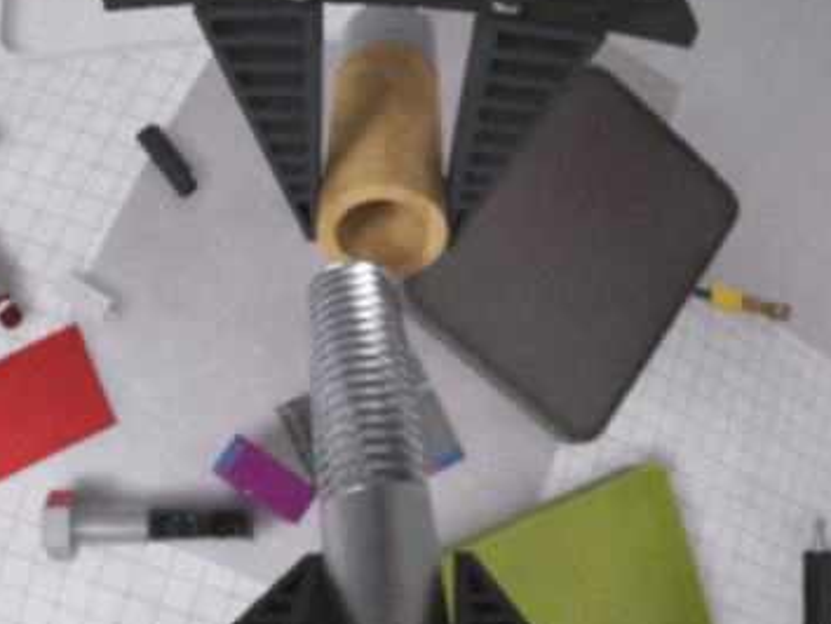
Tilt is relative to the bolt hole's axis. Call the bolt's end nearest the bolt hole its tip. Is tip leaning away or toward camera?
away
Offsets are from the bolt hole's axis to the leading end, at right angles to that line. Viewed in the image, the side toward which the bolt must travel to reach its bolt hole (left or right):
Right
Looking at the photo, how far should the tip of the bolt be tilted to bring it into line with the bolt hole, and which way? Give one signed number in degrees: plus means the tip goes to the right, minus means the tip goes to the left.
6°
